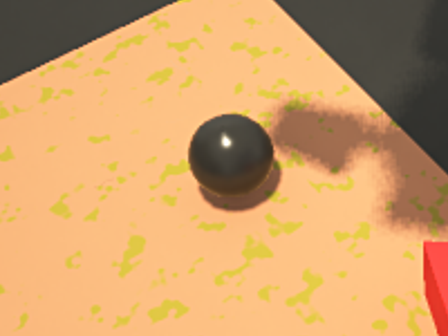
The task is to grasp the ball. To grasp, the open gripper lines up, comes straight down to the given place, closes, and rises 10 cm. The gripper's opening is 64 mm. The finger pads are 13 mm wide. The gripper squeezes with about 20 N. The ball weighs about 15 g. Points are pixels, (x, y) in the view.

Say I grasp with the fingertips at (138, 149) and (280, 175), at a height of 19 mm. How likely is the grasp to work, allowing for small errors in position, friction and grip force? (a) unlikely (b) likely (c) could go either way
b
